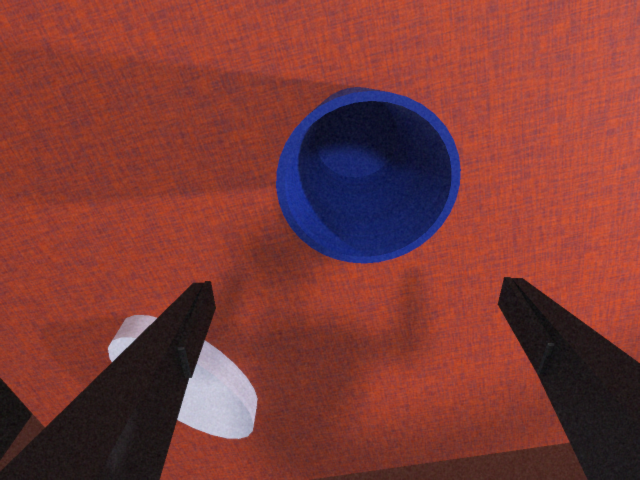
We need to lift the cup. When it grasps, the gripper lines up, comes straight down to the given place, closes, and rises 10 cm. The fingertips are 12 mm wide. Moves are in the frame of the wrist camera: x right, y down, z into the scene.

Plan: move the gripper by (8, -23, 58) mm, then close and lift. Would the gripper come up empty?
Yes

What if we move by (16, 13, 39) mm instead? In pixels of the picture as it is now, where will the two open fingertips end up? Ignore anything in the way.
(270, 312) and (498, 309)

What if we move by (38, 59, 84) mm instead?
(321, 381) and (504, 379)

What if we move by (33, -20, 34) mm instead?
(309, 238) and (543, 234)

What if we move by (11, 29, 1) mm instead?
(246, 375) and (531, 372)

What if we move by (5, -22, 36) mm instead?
(246, 233) and (477, 229)

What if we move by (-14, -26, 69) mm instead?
(220, 226) and (416, 223)

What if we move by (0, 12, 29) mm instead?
(230, 312) and (470, 309)

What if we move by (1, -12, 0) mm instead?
(215, 259) and (502, 255)
